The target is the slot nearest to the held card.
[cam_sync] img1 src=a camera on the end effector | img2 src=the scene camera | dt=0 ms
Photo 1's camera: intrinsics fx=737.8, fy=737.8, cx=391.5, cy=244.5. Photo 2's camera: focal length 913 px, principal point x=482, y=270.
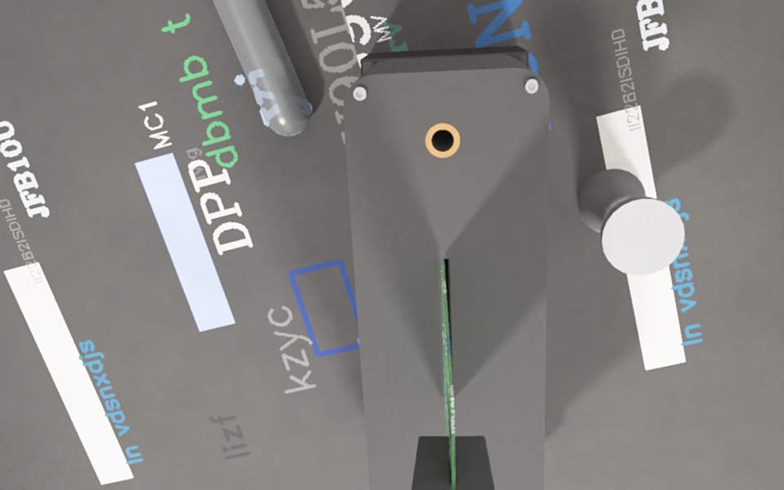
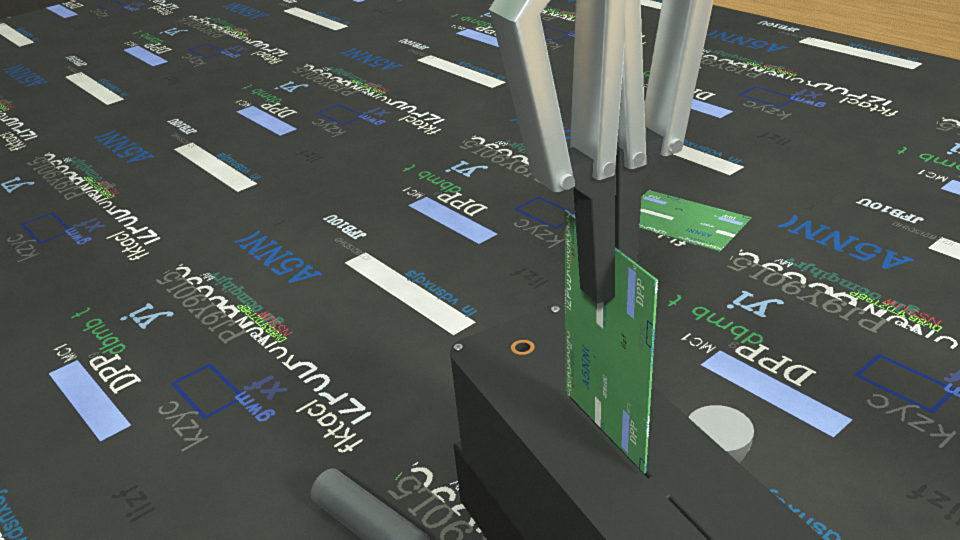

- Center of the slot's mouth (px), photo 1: x=448, y=335
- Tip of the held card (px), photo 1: x=444, y=337
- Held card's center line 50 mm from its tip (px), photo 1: x=449, y=418
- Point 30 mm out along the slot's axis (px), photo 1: x=449, y=379
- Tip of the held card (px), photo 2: x=603, y=430
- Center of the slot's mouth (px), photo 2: x=607, y=433
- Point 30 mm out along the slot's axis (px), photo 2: x=607, y=375
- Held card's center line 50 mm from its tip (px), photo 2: x=606, y=327
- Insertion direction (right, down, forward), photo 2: [0.08, 0.83, 0.55]
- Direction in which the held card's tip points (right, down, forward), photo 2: [0.05, 0.84, 0.54]
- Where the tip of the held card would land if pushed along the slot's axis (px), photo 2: x=603, y=434
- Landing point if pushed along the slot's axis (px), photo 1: x=444, y=334
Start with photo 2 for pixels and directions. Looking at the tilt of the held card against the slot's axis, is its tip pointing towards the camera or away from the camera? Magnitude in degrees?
Towards, 1°
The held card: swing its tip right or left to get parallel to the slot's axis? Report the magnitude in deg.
Right, 1°
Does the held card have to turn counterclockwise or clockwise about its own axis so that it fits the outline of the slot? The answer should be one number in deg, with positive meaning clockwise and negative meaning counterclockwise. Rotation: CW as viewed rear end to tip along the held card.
0
